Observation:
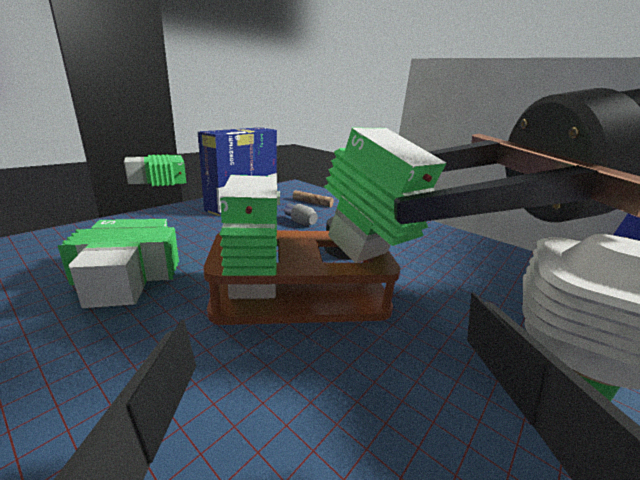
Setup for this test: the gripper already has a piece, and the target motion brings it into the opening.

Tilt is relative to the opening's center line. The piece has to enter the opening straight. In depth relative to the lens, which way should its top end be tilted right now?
Away from the lens

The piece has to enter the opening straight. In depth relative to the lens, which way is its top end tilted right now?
Toward the lens

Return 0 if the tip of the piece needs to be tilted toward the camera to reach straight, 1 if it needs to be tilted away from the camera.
0

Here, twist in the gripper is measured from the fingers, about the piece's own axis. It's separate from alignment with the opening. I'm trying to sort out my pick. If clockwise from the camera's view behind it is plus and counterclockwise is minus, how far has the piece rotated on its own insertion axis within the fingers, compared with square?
-32°

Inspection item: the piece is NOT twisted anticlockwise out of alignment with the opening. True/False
False

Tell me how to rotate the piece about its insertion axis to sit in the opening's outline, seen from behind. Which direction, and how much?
Clockwise, 31 degrees

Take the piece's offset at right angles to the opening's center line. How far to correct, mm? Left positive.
7.7 mm

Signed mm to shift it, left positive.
7.7 mm

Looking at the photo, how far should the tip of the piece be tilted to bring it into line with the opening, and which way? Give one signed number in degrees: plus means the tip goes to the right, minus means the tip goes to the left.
12°

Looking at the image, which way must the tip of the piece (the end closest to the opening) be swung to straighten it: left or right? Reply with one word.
right

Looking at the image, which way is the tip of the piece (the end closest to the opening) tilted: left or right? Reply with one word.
left
